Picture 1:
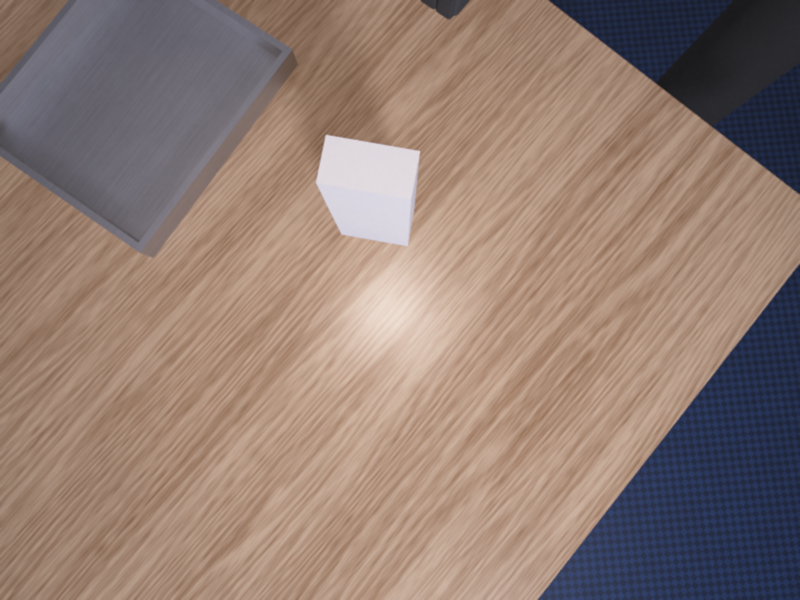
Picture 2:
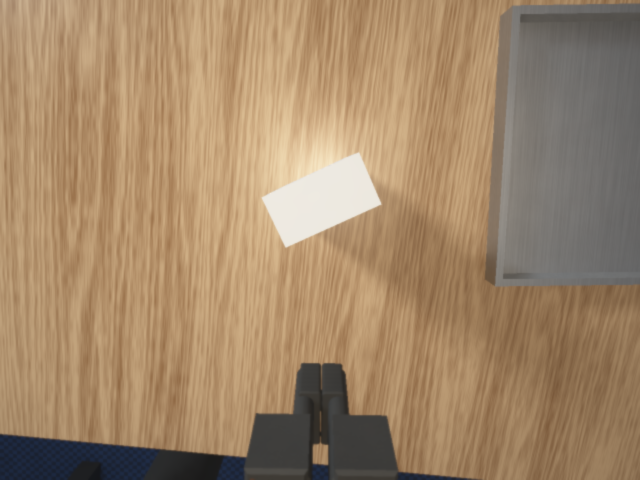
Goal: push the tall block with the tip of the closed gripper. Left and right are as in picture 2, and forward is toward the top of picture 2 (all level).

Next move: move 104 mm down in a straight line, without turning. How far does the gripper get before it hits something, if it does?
All the way
